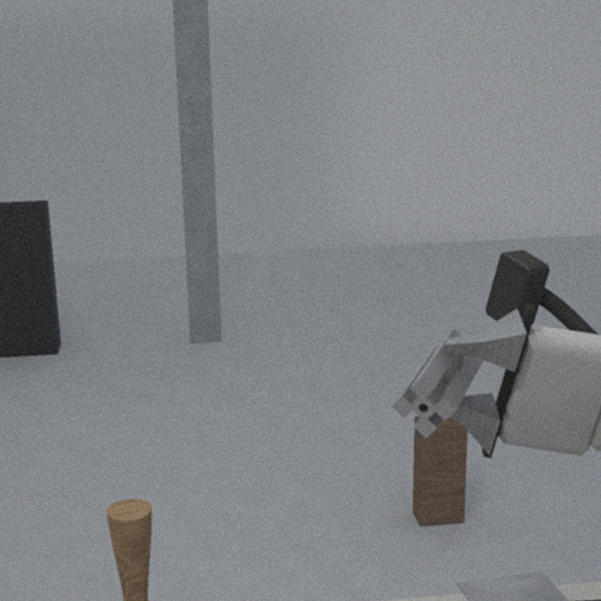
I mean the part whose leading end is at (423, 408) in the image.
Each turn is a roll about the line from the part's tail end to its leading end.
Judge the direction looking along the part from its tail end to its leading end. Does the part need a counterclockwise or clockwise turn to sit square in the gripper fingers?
Clockwise
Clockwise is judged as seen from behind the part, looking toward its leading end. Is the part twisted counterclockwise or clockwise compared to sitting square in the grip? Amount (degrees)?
Counterclockwise, 27 degrees
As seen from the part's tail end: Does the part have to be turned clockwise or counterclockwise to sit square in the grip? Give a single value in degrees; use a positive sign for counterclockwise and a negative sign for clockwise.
-27
